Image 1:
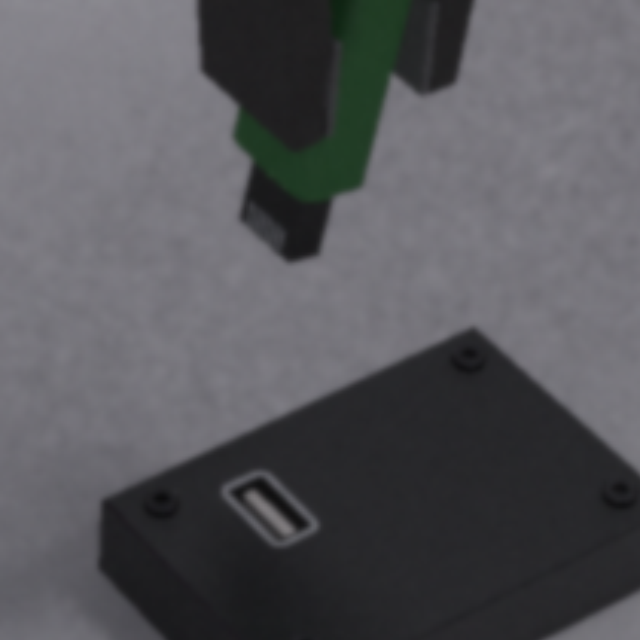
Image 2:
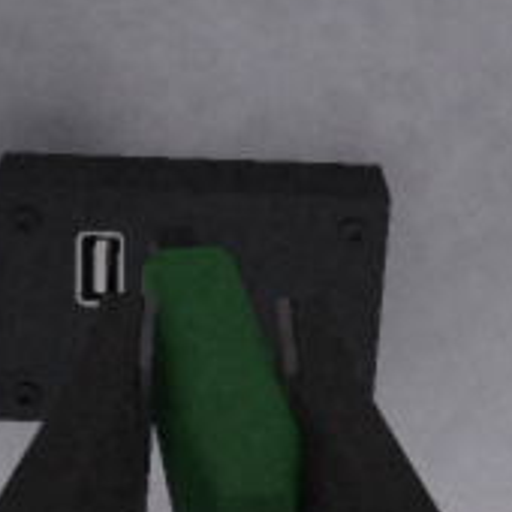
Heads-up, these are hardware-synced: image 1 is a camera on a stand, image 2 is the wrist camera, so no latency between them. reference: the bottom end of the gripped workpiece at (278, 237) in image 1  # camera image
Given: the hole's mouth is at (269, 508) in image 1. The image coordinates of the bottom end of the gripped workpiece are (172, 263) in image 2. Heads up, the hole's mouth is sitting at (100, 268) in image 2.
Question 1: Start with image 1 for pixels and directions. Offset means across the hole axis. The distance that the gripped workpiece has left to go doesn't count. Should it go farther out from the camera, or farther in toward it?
Farther in toward the camera, 19.9 mm.

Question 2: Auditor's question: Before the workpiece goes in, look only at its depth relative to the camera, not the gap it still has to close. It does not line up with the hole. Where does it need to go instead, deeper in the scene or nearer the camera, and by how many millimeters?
Nearer the camera, 19.9 mm

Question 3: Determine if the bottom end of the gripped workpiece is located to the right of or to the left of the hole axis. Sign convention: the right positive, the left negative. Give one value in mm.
-1.8

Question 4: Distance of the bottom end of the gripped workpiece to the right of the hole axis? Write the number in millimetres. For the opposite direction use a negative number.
-1.8

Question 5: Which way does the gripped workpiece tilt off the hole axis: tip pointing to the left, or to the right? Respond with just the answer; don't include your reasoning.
Left

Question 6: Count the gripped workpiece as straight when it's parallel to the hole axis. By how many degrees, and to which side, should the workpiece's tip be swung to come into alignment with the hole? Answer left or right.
7.3 degrees, right

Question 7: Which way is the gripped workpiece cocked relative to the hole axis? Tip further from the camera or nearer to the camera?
Nearer
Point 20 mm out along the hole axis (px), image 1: (279, 393)
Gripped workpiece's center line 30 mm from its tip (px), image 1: (327, 37)
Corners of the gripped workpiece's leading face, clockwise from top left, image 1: (236, 218), (269, 209), (321, 256), (287, 266)
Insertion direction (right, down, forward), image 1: [0.00, 0.74, 0.68]
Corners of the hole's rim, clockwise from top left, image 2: (81, 234), (120, 236), (118, 302), (80, 301)
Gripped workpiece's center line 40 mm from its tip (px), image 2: (228, 456)
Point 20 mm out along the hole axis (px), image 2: (87, 338)
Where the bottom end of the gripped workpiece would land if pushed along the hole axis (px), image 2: (178, 173)
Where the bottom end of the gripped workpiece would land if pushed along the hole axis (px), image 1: (265, 400)
